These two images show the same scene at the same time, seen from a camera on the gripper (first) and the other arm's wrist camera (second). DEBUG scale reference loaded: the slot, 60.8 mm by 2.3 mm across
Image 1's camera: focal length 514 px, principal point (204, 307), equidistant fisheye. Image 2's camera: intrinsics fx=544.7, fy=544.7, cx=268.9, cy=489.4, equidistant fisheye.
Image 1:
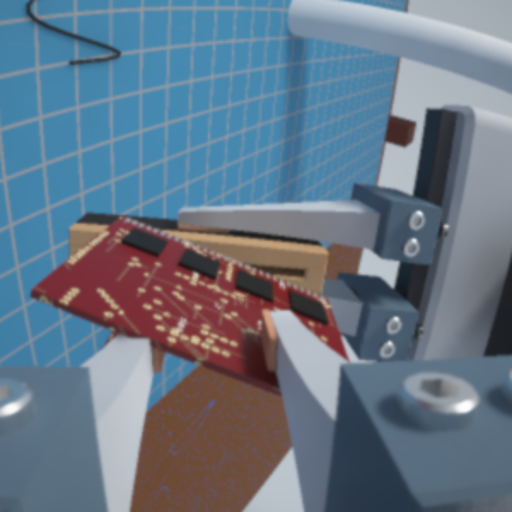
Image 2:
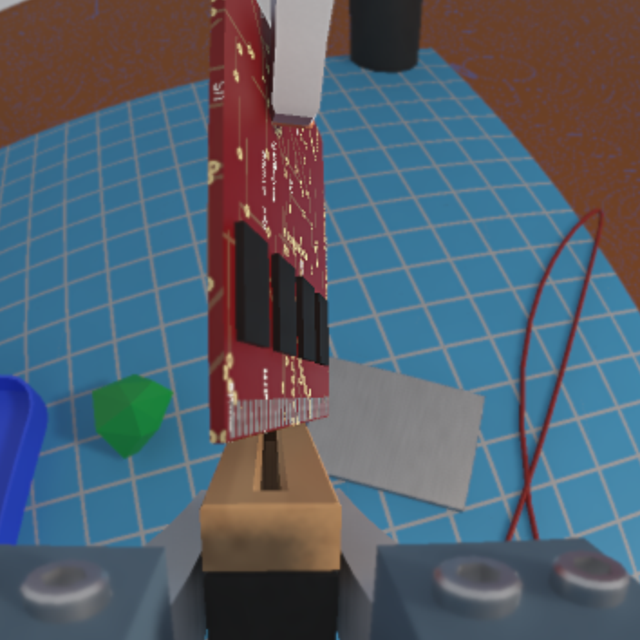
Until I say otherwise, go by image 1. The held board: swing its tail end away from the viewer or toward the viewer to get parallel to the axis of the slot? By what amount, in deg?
away, 1°

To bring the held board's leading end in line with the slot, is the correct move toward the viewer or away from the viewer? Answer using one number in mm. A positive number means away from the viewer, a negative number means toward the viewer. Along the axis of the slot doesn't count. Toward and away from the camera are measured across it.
2

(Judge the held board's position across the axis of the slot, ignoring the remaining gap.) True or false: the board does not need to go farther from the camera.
False

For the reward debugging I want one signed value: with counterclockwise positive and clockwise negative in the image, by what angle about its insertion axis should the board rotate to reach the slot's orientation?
15°

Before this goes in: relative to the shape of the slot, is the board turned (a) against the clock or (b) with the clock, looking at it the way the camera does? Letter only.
b

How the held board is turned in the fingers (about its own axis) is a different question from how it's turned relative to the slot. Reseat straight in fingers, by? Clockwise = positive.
-22°

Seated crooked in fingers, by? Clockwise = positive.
+22°

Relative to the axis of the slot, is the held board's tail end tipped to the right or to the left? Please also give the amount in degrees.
left, 6°

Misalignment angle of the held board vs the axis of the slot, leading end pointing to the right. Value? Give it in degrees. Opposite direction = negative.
6
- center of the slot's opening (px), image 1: (197, 263)
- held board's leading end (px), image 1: (225, 259)
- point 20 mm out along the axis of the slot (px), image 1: (195, 287)
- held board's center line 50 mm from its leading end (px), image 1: (208, 336)
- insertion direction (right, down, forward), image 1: [0.00, -0.37, 0.93]
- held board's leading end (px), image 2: (290, 425)
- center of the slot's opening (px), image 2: (270, 438)
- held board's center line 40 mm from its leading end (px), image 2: (286, 168)
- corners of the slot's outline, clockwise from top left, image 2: (264, 413), (275, 413), (281, 487), (259, 488)
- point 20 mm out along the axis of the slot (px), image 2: (268, 313)
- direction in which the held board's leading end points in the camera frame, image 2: [0.01, 0.98, 0.17]
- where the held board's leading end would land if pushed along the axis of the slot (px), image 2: (290, 447)
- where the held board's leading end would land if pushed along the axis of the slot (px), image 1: (224, 255)

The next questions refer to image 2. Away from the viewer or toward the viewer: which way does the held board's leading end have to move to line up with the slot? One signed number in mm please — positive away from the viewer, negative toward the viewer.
7
